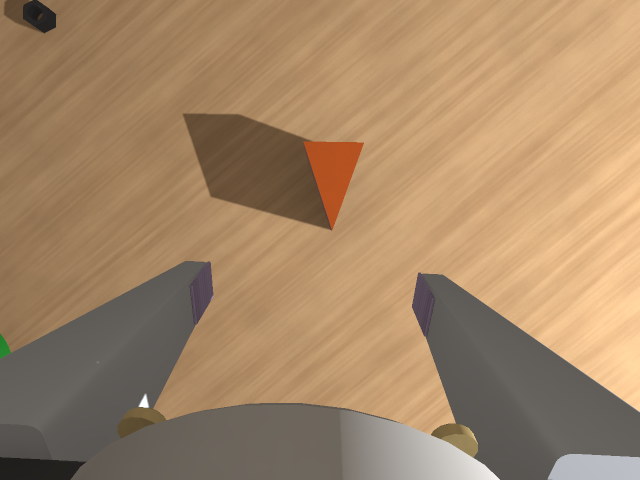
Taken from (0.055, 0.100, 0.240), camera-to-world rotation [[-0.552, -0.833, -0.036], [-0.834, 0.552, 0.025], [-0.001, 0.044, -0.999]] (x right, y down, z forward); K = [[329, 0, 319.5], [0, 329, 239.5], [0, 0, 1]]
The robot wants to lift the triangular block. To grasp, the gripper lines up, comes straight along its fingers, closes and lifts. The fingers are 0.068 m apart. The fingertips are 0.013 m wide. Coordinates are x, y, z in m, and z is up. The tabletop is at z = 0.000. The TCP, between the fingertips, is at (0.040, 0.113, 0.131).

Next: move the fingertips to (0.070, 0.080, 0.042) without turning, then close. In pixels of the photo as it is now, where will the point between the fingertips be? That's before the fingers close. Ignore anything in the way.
(334, 186)

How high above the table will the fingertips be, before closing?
0.042 m

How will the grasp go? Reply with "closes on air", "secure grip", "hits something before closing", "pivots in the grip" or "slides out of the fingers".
slides out of the fingers

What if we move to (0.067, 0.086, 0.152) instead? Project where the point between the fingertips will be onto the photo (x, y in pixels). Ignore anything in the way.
(341, 157)

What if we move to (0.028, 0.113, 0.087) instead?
(329, 289)

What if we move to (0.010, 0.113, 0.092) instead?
(351, 323)
